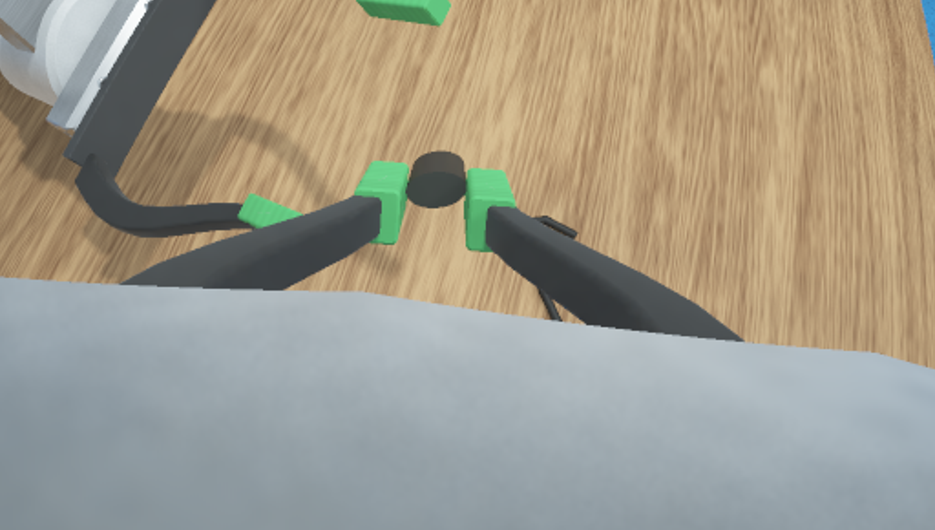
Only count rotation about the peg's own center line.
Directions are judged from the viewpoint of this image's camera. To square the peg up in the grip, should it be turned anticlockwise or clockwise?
clockwise
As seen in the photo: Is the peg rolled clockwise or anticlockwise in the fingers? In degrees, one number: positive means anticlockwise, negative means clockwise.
10
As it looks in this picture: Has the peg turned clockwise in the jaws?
no
